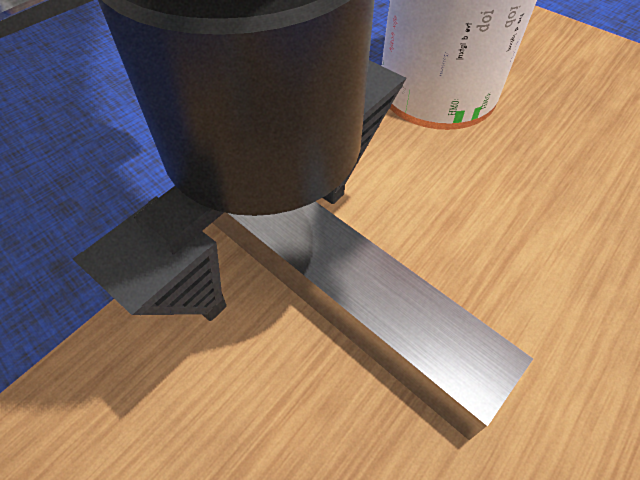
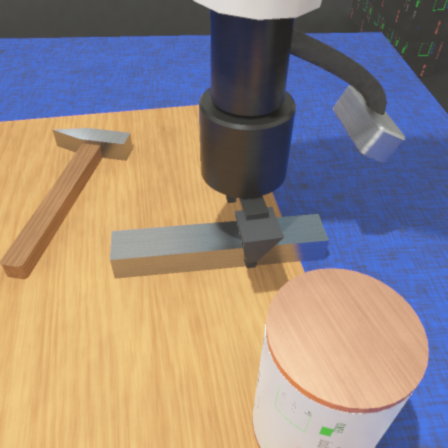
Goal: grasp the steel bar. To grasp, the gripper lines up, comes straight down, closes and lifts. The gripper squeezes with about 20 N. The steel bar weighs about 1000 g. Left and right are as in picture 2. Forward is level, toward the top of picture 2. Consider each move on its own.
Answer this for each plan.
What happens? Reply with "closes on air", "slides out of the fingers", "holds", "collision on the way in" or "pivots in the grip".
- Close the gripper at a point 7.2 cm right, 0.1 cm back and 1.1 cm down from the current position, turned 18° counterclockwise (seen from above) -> slides out of the fingers
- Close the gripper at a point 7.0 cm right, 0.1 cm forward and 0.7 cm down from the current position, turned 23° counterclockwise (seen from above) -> slides out of the fingers
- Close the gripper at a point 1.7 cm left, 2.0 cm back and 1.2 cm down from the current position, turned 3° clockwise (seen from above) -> holds
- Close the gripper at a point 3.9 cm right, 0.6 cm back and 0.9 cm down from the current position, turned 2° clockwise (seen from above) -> pivots in the grip
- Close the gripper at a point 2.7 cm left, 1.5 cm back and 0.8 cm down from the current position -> holds
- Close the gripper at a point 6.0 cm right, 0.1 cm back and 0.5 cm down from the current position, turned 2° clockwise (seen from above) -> pivots in the grip
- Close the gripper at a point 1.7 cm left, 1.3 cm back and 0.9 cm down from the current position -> holds
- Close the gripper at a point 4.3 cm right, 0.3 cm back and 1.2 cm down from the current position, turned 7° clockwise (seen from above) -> pivots in the grip
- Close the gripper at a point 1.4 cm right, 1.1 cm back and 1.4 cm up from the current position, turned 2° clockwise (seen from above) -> closes on air
